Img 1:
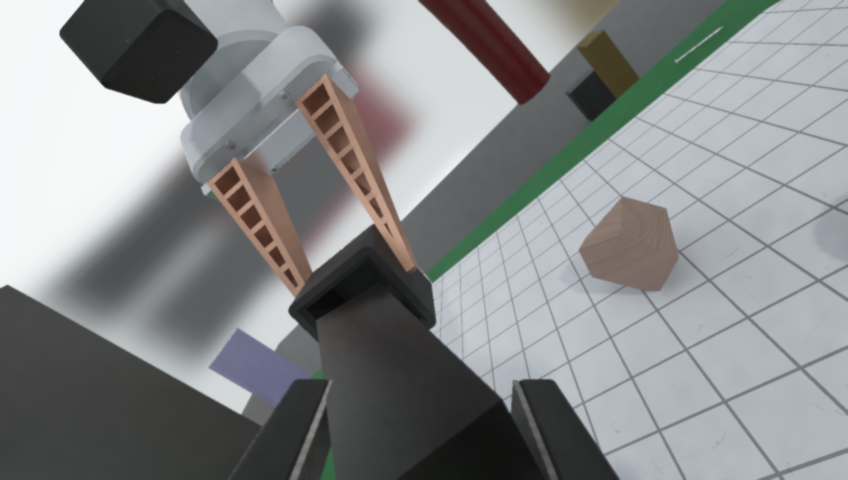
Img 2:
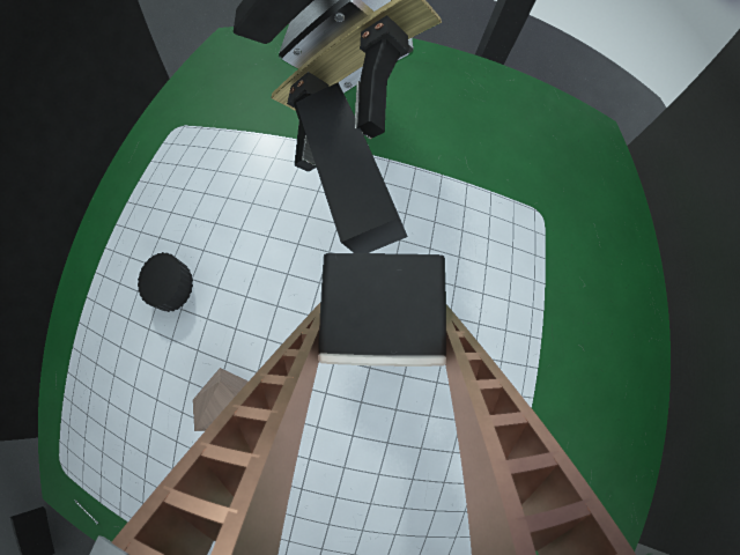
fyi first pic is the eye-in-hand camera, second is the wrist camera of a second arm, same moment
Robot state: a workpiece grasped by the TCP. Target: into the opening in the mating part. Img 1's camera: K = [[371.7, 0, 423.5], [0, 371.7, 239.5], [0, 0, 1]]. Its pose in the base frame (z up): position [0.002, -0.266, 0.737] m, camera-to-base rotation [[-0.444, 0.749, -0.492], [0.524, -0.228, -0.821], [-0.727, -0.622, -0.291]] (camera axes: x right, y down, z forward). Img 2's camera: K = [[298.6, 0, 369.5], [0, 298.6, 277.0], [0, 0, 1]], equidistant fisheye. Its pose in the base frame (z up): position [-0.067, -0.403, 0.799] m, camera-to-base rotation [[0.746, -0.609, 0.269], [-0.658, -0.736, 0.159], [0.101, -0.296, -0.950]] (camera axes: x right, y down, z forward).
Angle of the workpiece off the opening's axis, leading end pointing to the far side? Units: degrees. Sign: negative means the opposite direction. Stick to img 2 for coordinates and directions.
-1
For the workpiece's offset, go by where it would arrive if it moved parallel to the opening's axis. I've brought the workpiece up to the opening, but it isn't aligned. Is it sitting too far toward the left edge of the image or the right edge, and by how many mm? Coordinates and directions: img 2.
The left edge, 2.7 mm
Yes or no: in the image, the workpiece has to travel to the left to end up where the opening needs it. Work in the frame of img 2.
No
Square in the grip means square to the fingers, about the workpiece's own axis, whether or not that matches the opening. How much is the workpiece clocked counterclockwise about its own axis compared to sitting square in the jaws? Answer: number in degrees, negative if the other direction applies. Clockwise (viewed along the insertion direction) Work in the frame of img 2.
29
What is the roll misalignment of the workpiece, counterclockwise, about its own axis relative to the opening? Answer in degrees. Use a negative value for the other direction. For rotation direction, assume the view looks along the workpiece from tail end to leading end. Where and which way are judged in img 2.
-13
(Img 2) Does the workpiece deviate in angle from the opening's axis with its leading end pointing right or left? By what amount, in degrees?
Right, 20°
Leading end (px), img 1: x=365, y=329
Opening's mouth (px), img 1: x=363, y=316
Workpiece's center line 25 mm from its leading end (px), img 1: x=381, y=360
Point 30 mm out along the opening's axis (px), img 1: x=349, y=371
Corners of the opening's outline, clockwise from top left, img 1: x=304, y=311, x=366, y=262, x=420, y=321, x=359, y=366
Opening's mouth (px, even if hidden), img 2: x=383, y=269
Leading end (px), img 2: x=377, y=239
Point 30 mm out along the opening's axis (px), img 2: x=384, y=195
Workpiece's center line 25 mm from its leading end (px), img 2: x=356, y=185
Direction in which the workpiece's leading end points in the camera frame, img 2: [0.32, 0.91, -0.25]
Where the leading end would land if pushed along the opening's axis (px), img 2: x=376, y=269
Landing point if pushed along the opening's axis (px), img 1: x=369, y=312
